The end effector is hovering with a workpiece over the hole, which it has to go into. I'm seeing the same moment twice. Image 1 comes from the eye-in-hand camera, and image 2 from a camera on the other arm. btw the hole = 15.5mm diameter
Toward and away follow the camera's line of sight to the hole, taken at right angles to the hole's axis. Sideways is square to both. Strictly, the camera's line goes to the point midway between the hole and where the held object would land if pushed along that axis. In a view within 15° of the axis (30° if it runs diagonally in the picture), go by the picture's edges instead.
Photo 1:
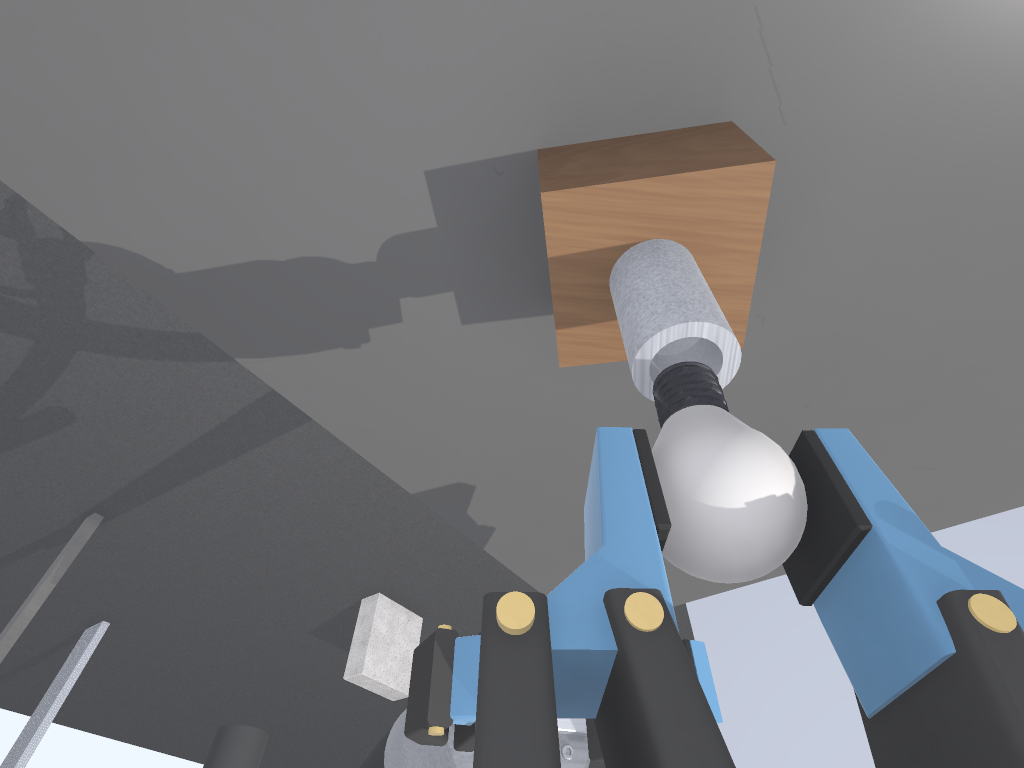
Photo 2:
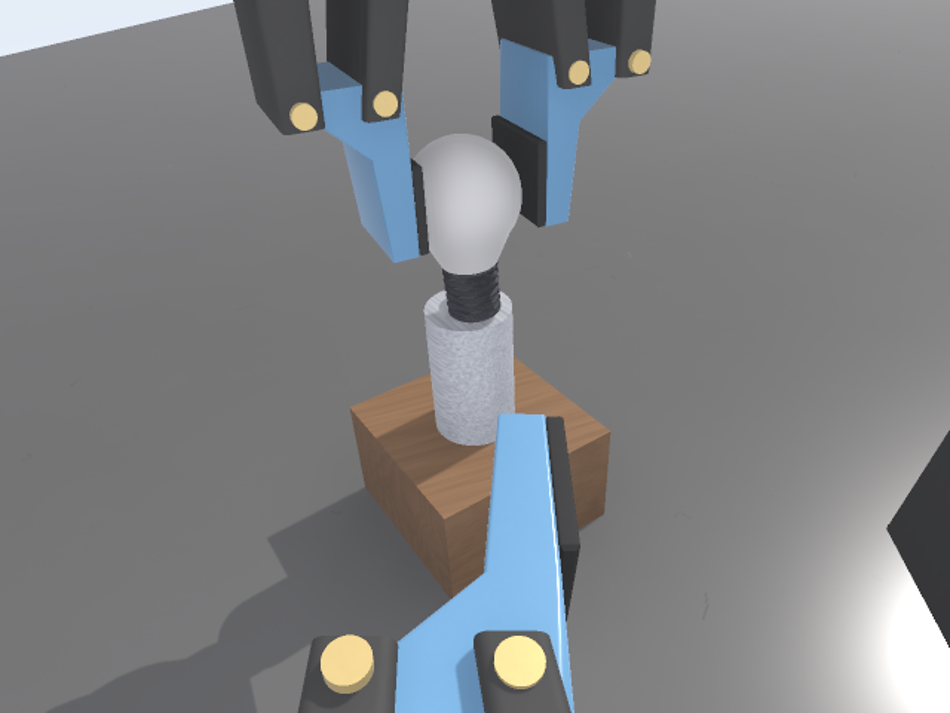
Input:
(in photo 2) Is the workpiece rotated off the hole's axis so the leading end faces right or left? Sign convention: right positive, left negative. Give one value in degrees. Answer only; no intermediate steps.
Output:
2
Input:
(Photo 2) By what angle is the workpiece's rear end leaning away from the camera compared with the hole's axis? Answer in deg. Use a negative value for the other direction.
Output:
-1
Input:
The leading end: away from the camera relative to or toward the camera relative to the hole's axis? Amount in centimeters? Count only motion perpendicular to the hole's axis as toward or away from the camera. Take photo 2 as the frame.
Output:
0.35 cm toward
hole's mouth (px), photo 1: (685, 366)
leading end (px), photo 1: (684, 384)
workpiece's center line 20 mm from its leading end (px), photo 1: (704, 453)
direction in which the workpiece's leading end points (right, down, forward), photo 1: [0.06, -0.65, 0.76]
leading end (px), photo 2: (474, 308)
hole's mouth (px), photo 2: (468, 307)
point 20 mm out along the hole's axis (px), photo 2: (463, 236)
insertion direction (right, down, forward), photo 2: [0.05, 0.82, 0.57]
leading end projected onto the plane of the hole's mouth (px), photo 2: (474, 313)
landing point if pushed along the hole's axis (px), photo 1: (682, 380)
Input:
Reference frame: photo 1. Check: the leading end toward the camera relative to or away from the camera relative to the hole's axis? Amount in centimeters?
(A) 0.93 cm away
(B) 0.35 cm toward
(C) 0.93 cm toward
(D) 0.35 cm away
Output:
D
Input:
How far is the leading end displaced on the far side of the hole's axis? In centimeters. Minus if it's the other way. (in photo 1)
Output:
0.35
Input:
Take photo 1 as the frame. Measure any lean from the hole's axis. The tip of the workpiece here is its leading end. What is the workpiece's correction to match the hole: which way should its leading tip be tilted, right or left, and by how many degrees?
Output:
Left, 3 degrees
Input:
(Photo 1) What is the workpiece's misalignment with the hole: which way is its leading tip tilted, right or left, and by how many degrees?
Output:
Right, 3 degrees
